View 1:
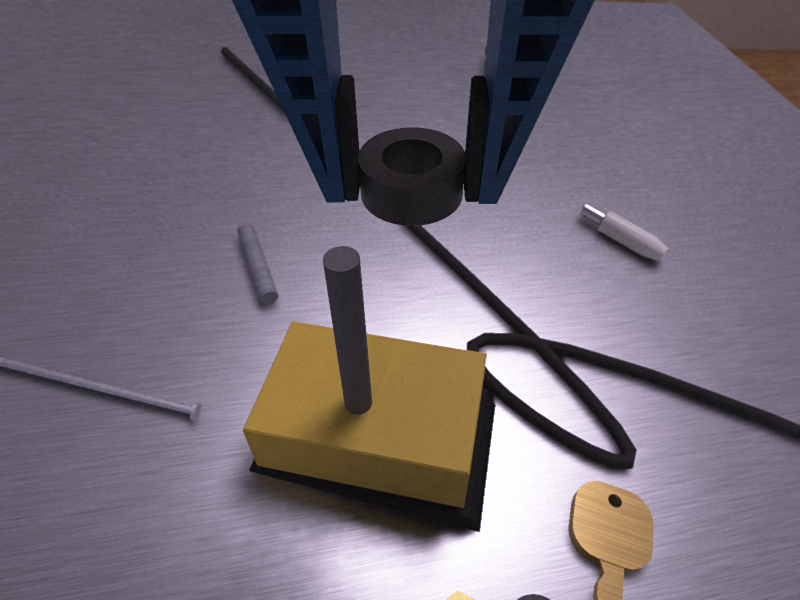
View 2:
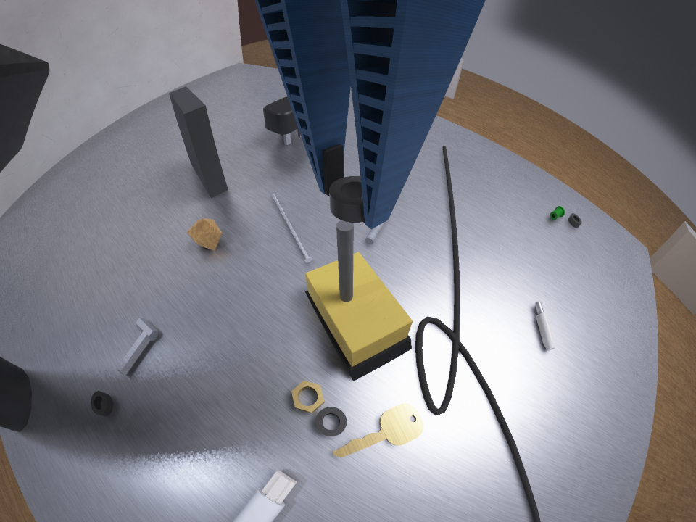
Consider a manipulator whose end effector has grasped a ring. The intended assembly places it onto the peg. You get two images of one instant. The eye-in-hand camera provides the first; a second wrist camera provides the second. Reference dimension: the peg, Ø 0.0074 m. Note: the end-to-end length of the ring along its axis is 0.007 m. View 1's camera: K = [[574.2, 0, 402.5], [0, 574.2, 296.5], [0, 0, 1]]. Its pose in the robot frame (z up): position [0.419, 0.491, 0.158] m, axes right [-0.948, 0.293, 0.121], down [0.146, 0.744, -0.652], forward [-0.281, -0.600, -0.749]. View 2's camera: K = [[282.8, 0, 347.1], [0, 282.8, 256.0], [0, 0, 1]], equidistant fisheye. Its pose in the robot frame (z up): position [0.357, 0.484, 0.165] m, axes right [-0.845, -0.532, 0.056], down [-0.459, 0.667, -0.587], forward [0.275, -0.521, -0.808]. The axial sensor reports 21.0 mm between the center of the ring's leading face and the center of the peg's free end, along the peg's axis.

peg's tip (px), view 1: (341, 258)
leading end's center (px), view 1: (411, 194)
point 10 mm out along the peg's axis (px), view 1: (336, 219)
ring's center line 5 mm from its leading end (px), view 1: (411, 168)
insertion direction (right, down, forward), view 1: [0.01, 0.68, 0.74]
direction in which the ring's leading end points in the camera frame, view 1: [0.01, 0.68, 0.74]
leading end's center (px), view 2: (354, 207)
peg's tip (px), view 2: (345, 225)
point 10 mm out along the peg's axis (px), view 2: (344, 206)
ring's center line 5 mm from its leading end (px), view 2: (355, 195)
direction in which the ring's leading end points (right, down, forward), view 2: [0.01, 0.68, 0.74]
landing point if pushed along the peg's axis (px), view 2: (354, 250)
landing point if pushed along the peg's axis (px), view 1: (411, 283)

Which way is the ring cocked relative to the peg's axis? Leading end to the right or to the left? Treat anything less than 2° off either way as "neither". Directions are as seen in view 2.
neither

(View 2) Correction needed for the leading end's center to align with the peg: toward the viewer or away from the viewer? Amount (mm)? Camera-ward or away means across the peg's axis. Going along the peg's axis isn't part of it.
away, 15.1 mm

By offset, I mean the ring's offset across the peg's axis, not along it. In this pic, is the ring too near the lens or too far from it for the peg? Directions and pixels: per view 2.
Too near
